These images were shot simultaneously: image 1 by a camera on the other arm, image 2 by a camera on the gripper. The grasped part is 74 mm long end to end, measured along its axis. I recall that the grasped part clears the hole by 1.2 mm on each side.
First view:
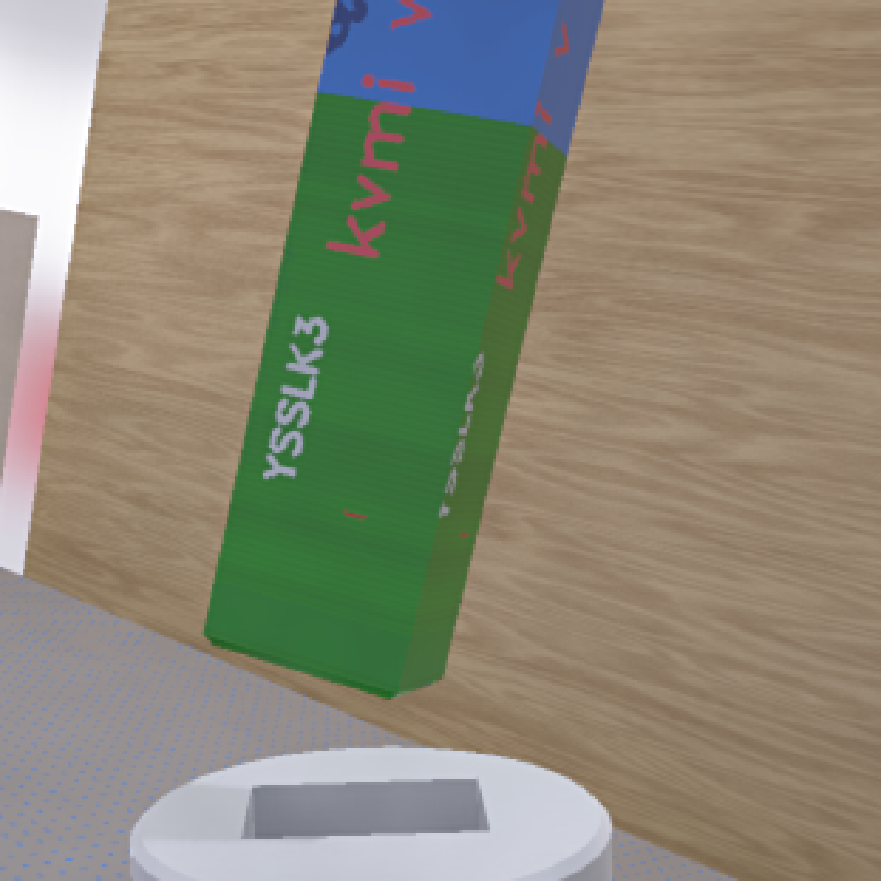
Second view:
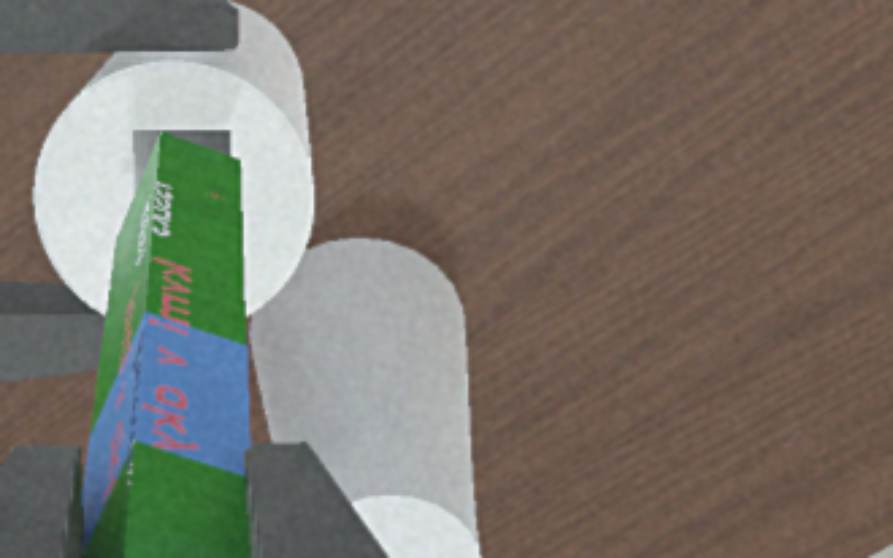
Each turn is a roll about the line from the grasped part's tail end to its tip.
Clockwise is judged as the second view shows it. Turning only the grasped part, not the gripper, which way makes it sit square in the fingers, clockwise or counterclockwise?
counterclockwise
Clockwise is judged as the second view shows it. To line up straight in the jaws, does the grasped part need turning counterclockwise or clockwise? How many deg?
21 degrees counterclockwise
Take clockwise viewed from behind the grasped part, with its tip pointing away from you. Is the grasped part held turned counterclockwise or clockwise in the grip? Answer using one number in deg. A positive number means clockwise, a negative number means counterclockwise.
21
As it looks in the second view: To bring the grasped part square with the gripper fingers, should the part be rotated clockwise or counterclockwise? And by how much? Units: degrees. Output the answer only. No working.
21 degrees counterclockwise
